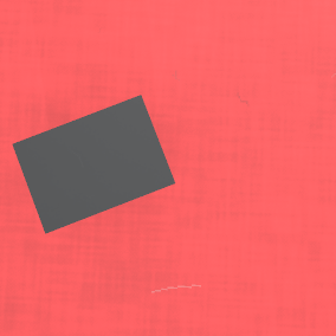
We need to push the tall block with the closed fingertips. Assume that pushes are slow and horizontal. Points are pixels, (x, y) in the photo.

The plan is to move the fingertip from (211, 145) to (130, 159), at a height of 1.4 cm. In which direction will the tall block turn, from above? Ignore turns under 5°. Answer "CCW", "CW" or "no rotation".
no rotation
